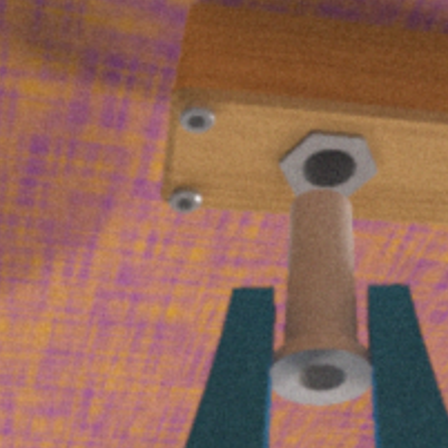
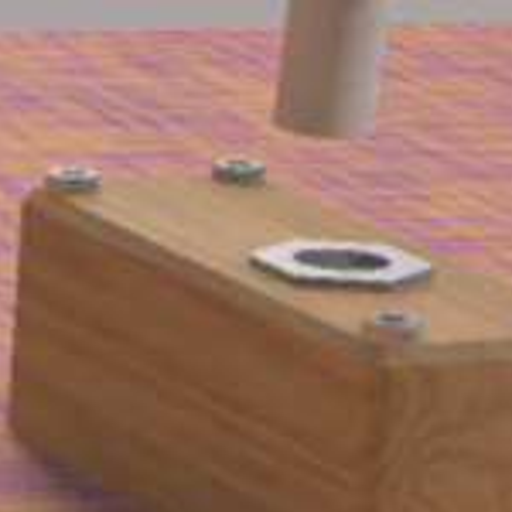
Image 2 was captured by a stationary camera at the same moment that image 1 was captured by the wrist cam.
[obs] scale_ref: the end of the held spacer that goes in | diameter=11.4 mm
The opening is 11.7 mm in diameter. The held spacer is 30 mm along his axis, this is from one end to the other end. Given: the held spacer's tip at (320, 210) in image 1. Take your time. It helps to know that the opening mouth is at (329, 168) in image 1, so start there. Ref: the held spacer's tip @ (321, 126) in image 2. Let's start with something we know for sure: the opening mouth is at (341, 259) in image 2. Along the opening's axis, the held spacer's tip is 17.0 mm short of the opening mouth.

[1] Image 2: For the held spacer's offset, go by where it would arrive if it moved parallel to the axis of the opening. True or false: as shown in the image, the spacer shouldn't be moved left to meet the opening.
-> True

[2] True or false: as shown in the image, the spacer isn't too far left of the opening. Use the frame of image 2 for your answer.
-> False

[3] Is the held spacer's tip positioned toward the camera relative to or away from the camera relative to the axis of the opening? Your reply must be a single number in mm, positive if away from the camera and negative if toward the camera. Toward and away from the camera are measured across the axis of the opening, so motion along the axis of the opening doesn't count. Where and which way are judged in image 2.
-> -7.5

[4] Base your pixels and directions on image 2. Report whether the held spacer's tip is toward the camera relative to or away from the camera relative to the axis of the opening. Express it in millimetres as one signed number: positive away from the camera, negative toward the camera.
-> -7.5
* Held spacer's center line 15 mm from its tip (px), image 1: (321, 284)
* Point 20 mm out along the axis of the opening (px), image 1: (337, 250)
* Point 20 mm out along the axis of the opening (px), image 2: (357, 89)
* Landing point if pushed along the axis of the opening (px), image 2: (308, 271)
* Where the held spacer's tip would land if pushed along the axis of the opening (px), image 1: (314, 142)
